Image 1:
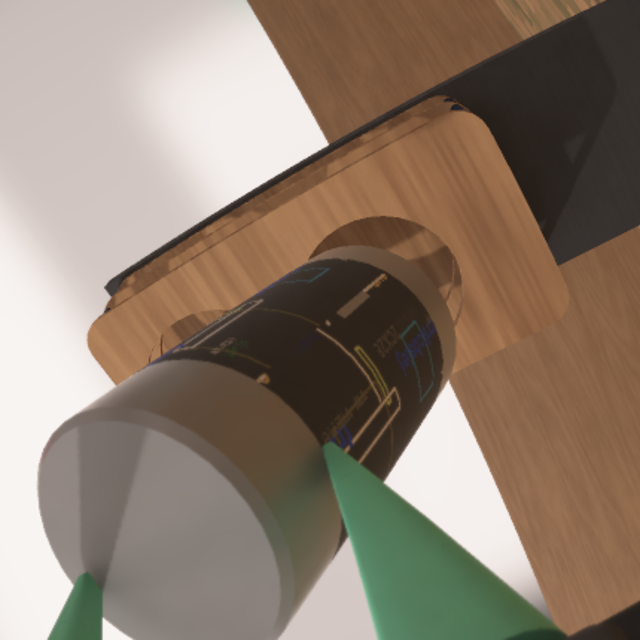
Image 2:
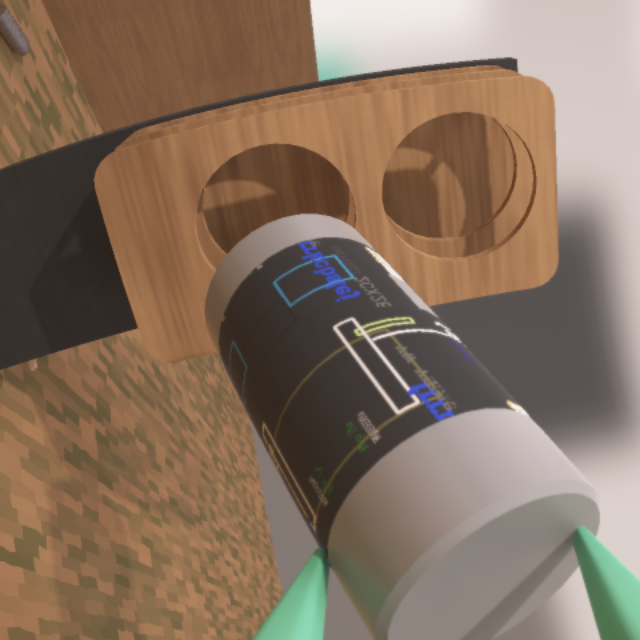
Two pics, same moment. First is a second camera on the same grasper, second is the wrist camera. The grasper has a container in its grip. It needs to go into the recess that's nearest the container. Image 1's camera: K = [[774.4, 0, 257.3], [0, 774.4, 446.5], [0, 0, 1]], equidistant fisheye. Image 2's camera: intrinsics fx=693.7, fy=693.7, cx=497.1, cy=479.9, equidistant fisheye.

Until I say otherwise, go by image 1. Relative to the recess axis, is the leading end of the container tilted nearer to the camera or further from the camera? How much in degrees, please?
5° further
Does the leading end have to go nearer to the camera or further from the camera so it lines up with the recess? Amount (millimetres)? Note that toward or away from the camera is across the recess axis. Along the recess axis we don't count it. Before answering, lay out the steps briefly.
Image 1: leading end at (366, 335), recess at (382, 295)
Image 2: leading end at (290, 294), recess at (275, 222)
Let g be the gap along the axis, d the offset away from image 1's camera, and s the offset to the right in image 1
s ≈ -7.3 mm
In image 1 it looks 12.3 mm out along the axis: 0.36 g + 0.93 d + 0.03 s = 12.3
In image 2 it looks 24.7 mm out along the axis: 0.29 g - 0.94 d - 0.18 s = 24.7
Solving: g = 55.1 mm, d = -7.9 mm
Answer: 7.9 mm further
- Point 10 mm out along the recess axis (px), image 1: (383, 304)
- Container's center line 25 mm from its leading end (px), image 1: (339, 362)
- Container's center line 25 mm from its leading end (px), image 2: (317, 333)
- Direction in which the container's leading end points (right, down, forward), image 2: [-0.55, -0.67, 0.50]
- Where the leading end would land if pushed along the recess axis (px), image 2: (288, 243)
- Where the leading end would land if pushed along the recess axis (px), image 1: (362, 279)
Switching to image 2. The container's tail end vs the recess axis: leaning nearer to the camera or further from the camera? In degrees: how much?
10° further
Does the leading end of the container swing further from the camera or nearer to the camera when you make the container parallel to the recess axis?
Further
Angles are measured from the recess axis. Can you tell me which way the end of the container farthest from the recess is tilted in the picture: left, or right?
Right
